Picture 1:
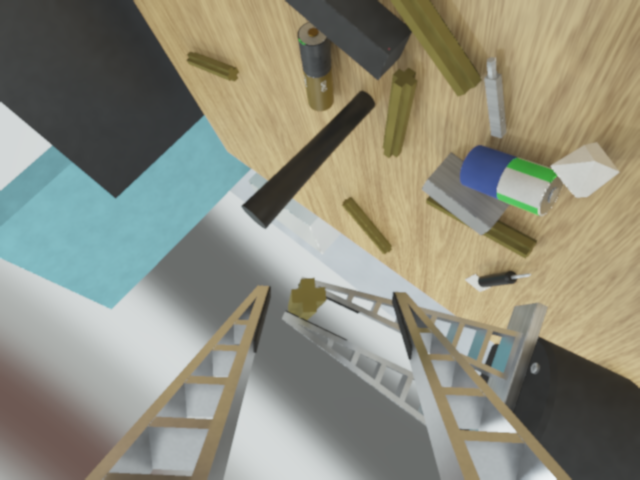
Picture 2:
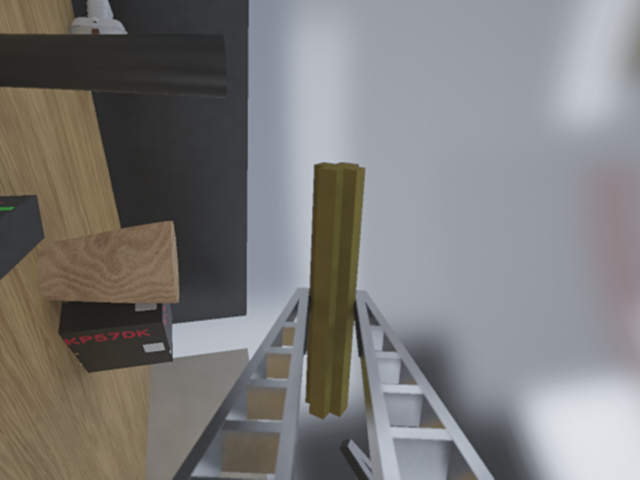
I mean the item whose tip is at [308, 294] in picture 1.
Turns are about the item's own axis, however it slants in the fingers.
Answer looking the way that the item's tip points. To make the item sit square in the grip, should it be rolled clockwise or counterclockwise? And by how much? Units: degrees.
29° counterclockwise
